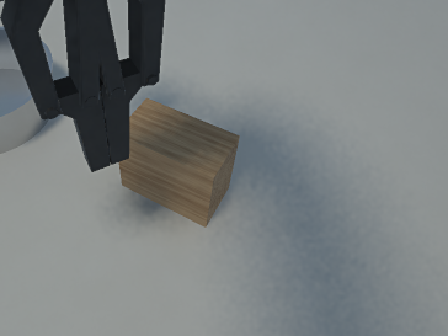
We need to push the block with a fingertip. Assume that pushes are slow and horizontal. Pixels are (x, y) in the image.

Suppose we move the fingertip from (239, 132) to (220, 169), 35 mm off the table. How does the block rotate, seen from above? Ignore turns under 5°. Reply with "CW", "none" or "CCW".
CW
